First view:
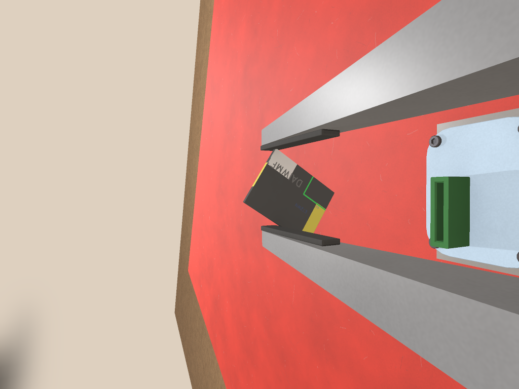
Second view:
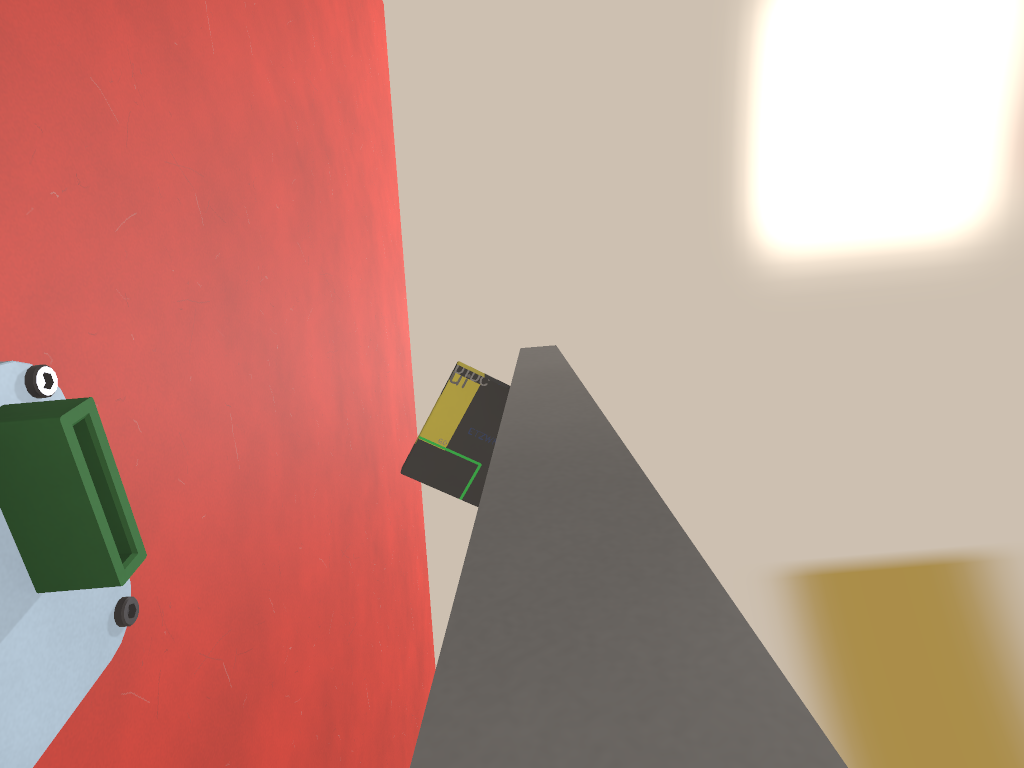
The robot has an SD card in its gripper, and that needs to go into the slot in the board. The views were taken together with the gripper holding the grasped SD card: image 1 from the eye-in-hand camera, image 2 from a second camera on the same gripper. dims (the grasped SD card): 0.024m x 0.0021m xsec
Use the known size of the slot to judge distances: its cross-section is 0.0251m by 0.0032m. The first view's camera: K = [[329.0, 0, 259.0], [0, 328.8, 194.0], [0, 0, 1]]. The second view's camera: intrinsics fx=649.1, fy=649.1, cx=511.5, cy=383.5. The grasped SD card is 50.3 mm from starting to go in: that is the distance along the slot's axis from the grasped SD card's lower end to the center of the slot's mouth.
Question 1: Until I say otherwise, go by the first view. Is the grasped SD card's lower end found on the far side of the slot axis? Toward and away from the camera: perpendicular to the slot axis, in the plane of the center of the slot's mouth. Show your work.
The first view: leading end at [320, 217], slot at [439, 212]
The second view: leading end at [428, 418], slot at [107, 493]
Let g be the gap along the axis, d the offset away from the first view's camera, and s the offset downward in the first view
s ≈ -0.2 mm
In the first view it looks 42.7 mm out along the axis: 0.6 g + 0.8 d = 42.7
In the second view it looks 49.4 mm out along the axis: 0.84 g + 0.45 d - 0.3 s = 49.4
Solving: g = 50.4 mm, d = 15.6 mm
Answer: yes

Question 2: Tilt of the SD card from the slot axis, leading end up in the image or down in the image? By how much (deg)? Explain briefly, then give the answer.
Leading end at [320, 217]
30 mm back along its center line: [263, 177]
If it were straight, that would be at [252, 221]
The difference has a component of 43.1 px up in the image
At about 2.67 px/mm, that's 43.1 / 2.67 = 16.1 mm
Its tail end leans asin(16.1 / 30) = 32° that way, so its leading end points down in the image
Answer: 32 degrees down
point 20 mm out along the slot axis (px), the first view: [405, 213]
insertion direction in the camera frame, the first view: [0.91, -0.01, 0.41]
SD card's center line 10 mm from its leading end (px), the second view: [477, 440]
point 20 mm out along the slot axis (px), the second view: [231, 482]
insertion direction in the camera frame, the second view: [-1.00, 0.09, 0.01]
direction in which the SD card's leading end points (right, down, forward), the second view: [-0.88, -0.43, -0.20]
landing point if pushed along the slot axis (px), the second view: [152, 442]
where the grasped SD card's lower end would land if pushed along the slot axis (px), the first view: [409, 213]

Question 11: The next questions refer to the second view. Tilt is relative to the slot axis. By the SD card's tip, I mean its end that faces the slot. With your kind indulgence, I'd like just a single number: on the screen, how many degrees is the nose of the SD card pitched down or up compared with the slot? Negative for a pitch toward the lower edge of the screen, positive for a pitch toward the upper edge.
+29°
